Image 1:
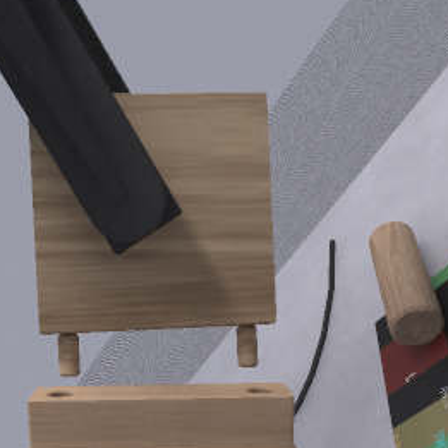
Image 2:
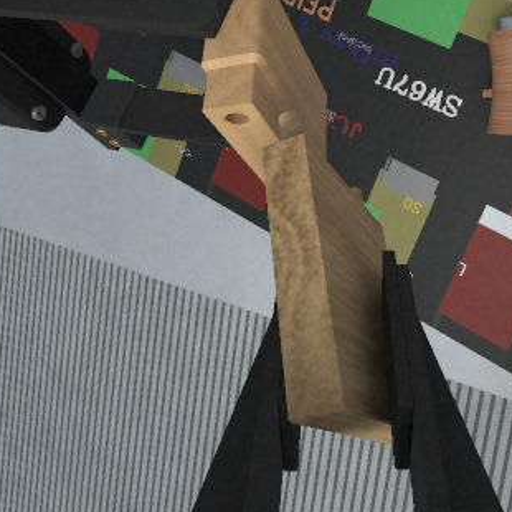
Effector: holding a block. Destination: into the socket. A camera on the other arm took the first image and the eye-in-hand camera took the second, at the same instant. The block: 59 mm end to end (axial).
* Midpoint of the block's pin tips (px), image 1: (160, 371)
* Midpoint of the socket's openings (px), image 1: (160, 391)
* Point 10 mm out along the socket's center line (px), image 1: (159, 341)
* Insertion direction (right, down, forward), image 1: [0.02, 0.98, 0.19]
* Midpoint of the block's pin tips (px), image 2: (324, 156)
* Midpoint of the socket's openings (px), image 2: (269, 160)
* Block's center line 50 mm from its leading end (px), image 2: (362, 380)
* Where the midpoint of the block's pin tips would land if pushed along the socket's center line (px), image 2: (324, 153)
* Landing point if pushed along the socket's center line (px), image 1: (160, 375)
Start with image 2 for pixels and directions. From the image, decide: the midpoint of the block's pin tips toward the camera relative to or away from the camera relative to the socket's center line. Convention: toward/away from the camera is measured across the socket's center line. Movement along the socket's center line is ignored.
Toward
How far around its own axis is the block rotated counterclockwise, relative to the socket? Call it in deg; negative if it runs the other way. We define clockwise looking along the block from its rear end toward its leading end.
6
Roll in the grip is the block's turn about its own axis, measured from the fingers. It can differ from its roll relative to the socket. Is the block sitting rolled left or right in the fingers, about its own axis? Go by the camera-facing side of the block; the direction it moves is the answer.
Left
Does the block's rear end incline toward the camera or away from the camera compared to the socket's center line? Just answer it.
Toward
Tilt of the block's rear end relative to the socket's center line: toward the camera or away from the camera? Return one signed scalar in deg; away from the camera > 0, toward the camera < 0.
-5
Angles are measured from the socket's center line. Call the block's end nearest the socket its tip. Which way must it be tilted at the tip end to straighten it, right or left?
right
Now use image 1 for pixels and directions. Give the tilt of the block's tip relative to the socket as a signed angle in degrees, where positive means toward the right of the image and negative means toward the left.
+2°
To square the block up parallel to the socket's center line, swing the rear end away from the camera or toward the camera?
Toward
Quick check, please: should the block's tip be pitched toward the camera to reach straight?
No
